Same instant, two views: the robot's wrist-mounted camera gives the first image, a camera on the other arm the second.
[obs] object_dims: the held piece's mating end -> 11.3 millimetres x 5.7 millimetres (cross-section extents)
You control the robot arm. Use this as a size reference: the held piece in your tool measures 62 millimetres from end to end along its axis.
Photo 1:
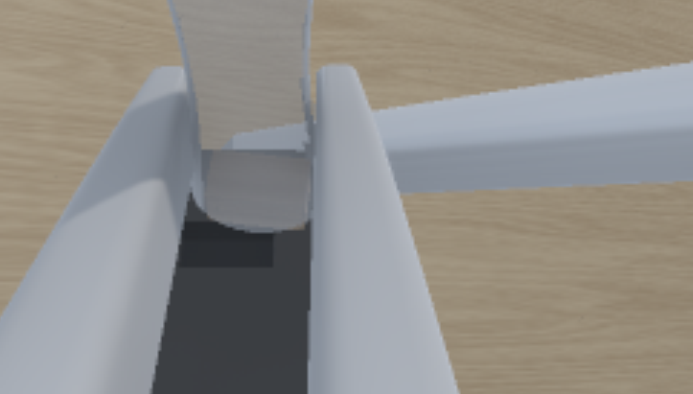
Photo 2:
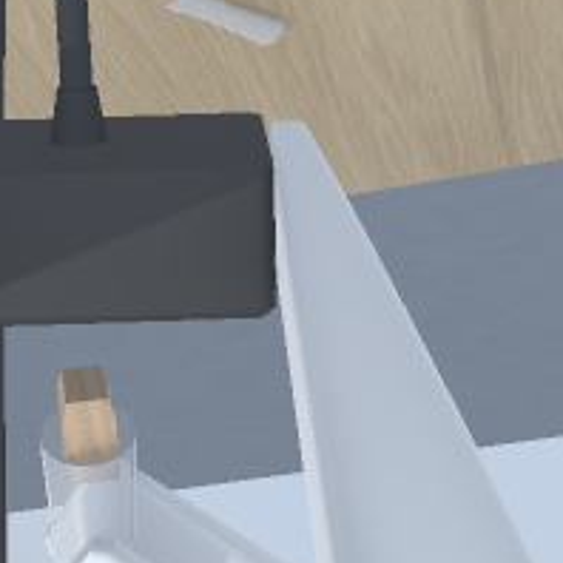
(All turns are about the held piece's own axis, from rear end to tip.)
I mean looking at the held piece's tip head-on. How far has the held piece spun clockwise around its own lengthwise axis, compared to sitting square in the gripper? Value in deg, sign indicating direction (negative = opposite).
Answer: -7
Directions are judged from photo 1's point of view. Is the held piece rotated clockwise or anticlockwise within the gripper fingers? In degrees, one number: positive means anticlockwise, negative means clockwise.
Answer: -7
